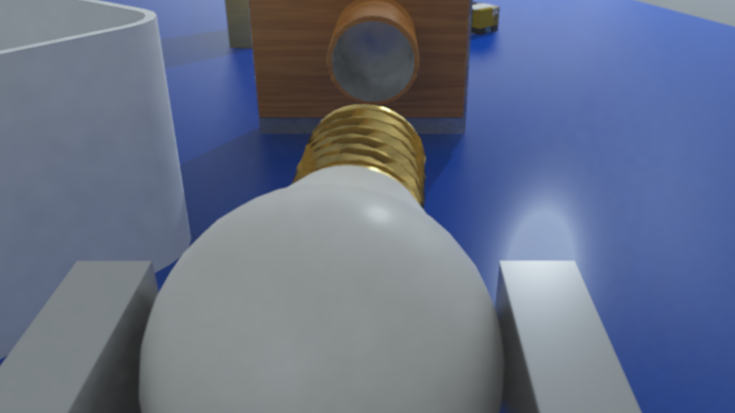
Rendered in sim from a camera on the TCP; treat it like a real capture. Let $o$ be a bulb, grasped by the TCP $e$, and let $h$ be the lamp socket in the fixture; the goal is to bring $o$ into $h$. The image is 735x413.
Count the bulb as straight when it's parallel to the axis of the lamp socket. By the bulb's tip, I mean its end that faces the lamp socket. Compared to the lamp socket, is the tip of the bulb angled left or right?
Right.

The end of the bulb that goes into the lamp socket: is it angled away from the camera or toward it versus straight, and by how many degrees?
Toward the camera, 6°

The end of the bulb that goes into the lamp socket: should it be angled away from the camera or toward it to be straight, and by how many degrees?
Away from the camera, 6°
